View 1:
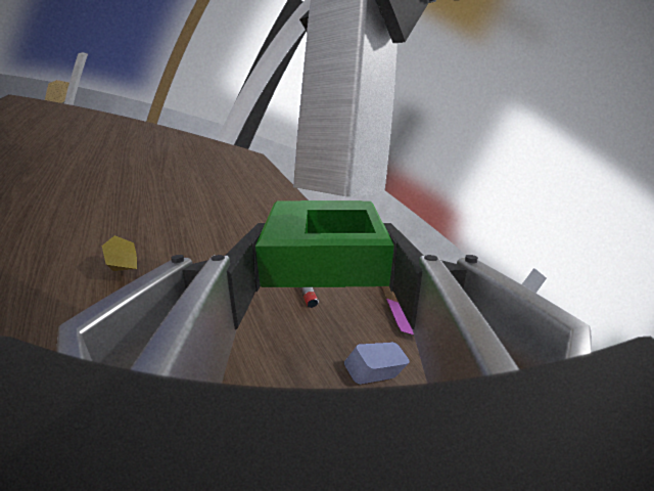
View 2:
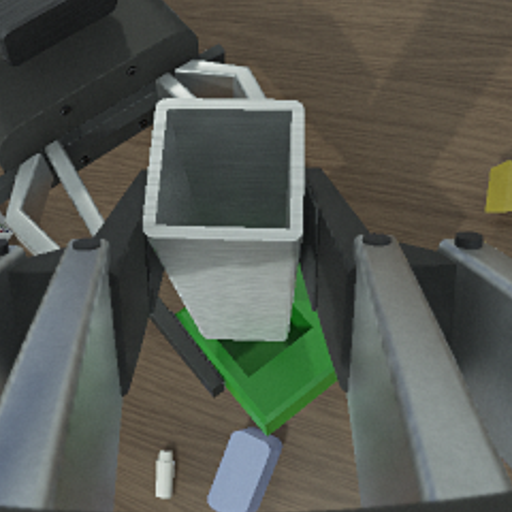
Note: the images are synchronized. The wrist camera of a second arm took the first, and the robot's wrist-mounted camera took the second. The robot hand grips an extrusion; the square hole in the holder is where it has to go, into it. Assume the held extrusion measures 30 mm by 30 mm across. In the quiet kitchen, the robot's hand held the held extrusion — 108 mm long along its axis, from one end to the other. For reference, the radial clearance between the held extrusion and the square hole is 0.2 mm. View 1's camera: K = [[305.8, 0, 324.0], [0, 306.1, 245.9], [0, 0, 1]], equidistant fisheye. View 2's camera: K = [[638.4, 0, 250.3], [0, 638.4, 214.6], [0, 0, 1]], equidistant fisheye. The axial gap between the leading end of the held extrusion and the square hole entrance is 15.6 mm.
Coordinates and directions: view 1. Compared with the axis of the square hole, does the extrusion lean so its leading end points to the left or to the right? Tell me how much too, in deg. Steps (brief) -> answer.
Leading end at (339,190)
50 mm back along its center line: (349,78)
If it were straight, that would be at (341,74)
The difference has a component of 8.7 px to the right
At about 2.4 px/mm, that's 8.7 / 2.4 = 3.6 mm
Its rear end leans asin(3.6 / 50) = 4° that way, so its leading end points to the left
Final answer: 4 degrees left
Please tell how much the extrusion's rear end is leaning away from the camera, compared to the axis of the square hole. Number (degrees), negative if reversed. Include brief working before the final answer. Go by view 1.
If it were straight, the extrusion would be seen about 74° from end-on
It's seen about 84° from end-on
Its rear end leans 84 - 74 = 10° further from the camera, so its leading end points nearer to the camera
Final answer: 10
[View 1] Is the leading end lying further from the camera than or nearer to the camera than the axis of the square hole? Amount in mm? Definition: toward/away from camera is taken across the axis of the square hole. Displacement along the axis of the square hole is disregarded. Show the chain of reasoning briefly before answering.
View 1: leading end at (339,190), square hole at (338,220)
View 2: leading end at (246,298), square hole at (255,322)
Let g be the gap along the axis, d the offset away from view 1's camera, and s the offset to the right in view 1
s ≈ 0.2 mm
In view 1 it looks 13.1 mm out along the axis: 0.93 g + 0.36 d = 13.1
In view 2 it looks 9.0 mm out along the axis: 0.37 g - 0.83 d - 0.41 s = 9.0
Solving: g = 15.6 mm, d = -4.0 mm
Final answer: 4.0 mm nearer
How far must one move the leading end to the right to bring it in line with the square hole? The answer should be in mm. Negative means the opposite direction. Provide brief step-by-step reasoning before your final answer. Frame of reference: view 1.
Leading end at (339,190), square hole at (338,220)
Gap along the axis ≈ 15.6 mm
Pushed straight in, it lands at (339,223)
Its miss has a component of 0.4 px to the right
Scale that way ≈ 2.16 px/mm
Offset = 0.4 / 2.16 = 0.2 mm
Final answer: -0.2
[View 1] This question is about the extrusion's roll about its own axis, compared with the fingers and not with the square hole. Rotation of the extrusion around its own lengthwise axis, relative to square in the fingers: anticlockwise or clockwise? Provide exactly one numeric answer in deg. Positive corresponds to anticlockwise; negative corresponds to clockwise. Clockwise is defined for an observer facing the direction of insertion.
-4
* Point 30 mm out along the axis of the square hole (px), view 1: (339,156)
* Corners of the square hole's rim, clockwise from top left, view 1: (307,209), (366,209), (376,233), (304,233)
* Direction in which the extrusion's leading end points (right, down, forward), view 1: [-0.08, 0.95, 0.29]
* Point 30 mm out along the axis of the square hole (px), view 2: (250,289)
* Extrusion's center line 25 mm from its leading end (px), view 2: (243,279)
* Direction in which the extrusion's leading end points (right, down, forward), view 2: [0.03, 0.36, 0.93]
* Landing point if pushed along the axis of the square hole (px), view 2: (249,314)
